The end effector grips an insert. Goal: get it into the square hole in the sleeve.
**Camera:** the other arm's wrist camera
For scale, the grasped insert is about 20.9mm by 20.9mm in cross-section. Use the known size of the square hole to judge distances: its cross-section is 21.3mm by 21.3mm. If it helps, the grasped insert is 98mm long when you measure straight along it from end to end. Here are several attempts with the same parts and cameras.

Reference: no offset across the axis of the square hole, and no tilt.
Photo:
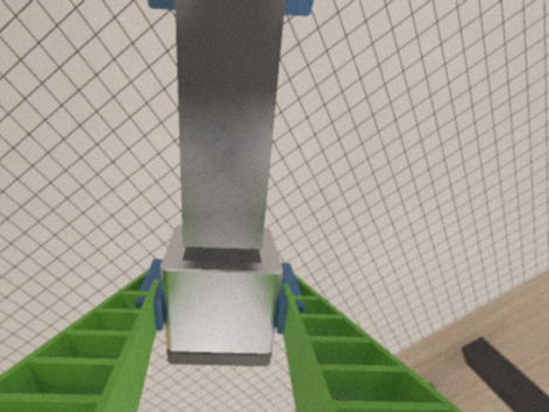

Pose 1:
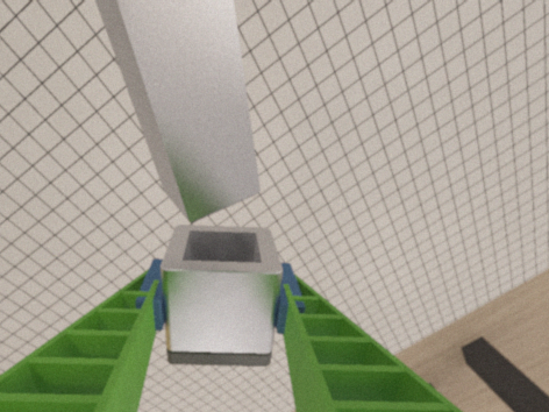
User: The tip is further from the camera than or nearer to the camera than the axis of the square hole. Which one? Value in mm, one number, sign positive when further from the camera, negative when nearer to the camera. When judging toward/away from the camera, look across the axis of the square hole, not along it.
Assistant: 3.2
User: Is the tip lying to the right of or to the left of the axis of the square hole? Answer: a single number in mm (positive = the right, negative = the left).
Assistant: -3.7
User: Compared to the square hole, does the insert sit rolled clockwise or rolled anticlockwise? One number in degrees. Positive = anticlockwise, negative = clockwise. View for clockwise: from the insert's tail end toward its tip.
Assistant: 26
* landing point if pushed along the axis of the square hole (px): (210, 240)

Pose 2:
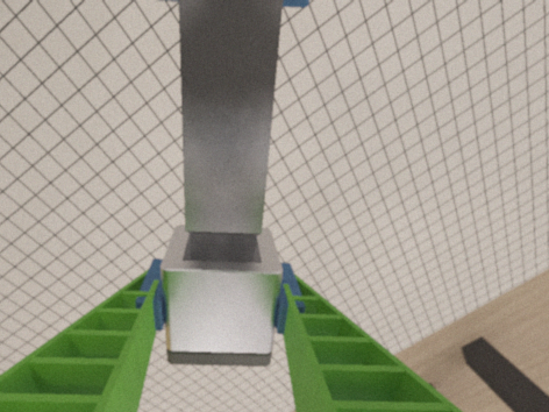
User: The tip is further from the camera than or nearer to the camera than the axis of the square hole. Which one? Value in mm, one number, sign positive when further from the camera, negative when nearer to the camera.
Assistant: 5.1
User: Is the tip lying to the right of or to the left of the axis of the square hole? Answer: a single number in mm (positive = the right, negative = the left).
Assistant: 0.2
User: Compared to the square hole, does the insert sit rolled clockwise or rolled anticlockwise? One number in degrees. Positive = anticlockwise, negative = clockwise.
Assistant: 0
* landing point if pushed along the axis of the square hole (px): (223, 238)

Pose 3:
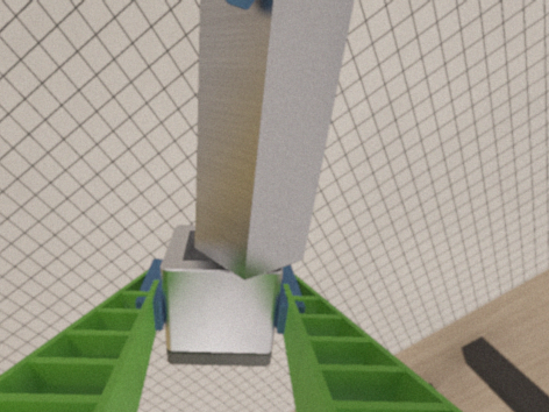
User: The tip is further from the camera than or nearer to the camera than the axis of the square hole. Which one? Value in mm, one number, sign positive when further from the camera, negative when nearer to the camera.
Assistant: -8.3
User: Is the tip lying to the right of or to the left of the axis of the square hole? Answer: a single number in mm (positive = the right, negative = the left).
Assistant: 7.4
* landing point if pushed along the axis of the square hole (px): (247, 259)

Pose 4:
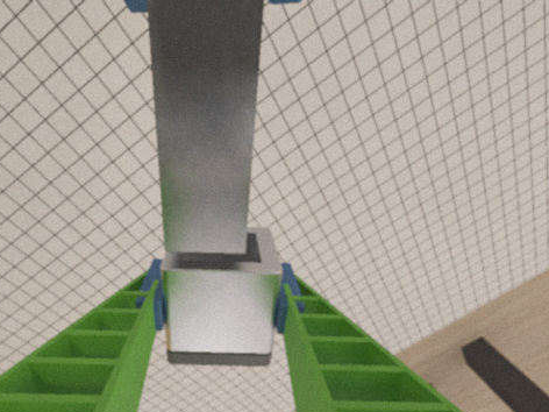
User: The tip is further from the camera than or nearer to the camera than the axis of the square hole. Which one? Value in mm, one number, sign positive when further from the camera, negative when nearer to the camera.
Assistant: -1.3
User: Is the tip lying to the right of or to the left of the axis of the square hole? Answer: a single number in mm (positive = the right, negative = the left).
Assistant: -4.7
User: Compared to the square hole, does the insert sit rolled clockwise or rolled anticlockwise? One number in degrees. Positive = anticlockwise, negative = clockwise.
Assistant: 1
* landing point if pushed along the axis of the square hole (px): (206, 246)

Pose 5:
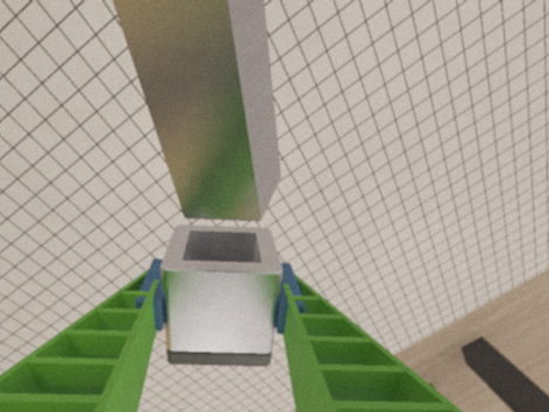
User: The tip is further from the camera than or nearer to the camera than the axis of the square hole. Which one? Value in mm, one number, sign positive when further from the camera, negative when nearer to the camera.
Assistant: -1.1
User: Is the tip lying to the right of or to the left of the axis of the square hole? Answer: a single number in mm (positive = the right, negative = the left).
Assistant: 3.1
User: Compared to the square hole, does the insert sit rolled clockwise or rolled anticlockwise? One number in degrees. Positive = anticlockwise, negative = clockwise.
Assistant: -21
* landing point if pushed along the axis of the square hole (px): (233, 247)

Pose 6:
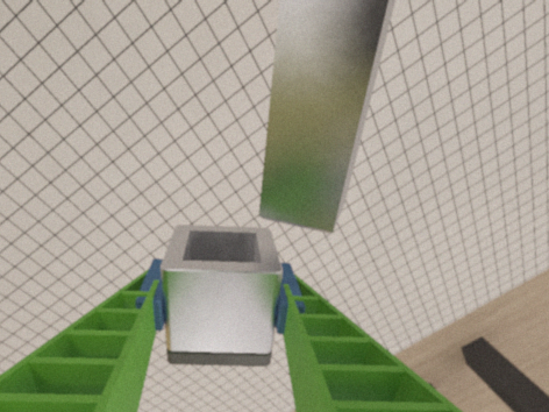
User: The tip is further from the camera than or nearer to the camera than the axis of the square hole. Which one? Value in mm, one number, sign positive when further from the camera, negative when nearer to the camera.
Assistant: 8.7
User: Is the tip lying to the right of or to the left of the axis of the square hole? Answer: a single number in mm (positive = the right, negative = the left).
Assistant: 22.7
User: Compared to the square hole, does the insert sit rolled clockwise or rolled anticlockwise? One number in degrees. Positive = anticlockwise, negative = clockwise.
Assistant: -24
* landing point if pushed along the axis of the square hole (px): (298, 239)

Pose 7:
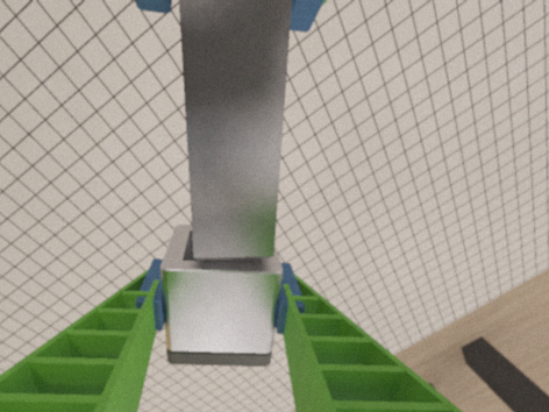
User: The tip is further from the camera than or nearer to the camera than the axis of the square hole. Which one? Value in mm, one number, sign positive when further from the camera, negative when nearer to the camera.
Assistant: -1.8
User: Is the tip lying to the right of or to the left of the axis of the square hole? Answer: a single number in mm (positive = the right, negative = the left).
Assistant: 2.7
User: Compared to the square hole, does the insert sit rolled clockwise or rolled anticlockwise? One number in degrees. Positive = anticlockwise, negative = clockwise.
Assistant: 2
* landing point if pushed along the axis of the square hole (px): (231, 248)
